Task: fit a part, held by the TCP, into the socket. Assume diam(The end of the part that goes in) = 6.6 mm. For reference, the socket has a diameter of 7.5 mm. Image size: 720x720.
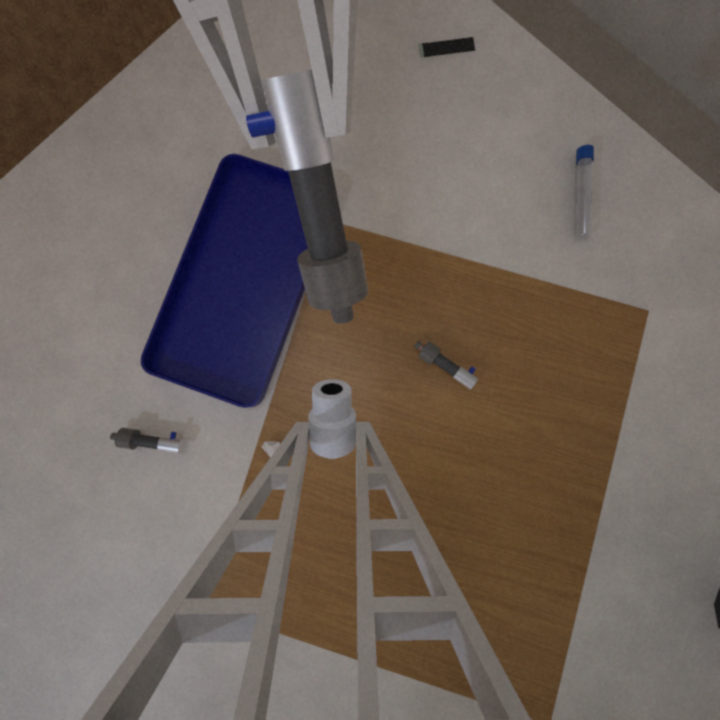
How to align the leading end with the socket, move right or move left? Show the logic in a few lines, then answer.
Leading end at (343, 318), socket at (331, 388)
Gap along the axis ≈ 25.0 mm
Pushed straight in, it lands at (344, 388)
Its miss has a component of 12.4 px right
Scale that way ≈ 3.02 px/mm
Offset = 12.4 / 3.02 = 4.1 mm
Answer: Left
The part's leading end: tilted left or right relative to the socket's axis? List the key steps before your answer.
Leading end at (343, 318)
50 mm back along its center line: (302, 135)
If it were straight, that would be at (342, 130)
The difference has a component of 39.0 px left
At about 4.15 px/mm, that's 39.0 / 4.15 = 9.4 mm
Its back end leans asin(9.4 / 50) = 11° that way, so its leading end points right
Answer: Right
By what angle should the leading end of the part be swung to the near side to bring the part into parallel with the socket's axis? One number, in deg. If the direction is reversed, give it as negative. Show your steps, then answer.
If it were straight, the part would be seen about 68° from end-on
It's seen about 61° from end-on
Its back end leans 68 - 61 = 7° to the near side, so its leading end points to the far side
Answer: 7
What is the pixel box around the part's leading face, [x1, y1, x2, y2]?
[333, 312, 354, 323]
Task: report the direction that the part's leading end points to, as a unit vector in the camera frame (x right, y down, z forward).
[0.17, 0.80, 0.57]
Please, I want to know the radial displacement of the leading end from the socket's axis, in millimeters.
4.1 mm
